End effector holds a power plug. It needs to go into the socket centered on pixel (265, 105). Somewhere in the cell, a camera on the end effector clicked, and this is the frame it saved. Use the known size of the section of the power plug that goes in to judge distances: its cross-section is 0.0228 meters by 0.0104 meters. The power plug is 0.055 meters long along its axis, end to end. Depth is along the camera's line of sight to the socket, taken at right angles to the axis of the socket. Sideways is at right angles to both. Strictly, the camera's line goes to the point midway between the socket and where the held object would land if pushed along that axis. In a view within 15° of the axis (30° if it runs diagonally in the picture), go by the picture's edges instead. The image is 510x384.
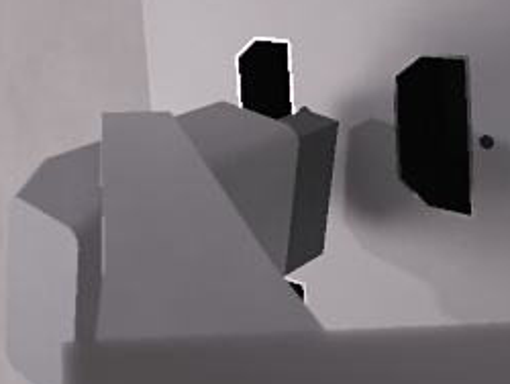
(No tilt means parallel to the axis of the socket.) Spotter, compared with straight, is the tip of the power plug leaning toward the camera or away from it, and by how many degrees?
Away from the camera, 2°
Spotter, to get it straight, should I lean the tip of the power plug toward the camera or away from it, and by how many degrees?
Toward the camera, 2°
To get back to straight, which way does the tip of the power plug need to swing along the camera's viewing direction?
Toward the camera
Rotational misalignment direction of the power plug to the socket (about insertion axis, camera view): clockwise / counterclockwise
clockwise
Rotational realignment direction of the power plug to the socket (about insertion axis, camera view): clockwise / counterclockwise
counterclockwise
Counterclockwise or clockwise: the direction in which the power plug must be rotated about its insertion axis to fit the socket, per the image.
counterclockwise
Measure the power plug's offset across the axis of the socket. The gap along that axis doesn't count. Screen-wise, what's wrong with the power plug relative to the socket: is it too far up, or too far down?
It's too far down on the screen.
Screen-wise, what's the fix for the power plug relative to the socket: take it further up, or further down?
Take it further up on the screen.
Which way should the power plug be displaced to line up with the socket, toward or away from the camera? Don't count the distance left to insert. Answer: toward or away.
away
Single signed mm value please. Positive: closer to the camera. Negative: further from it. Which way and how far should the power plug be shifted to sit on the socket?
-6.8
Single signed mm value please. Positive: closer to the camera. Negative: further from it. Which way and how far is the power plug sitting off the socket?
6.8
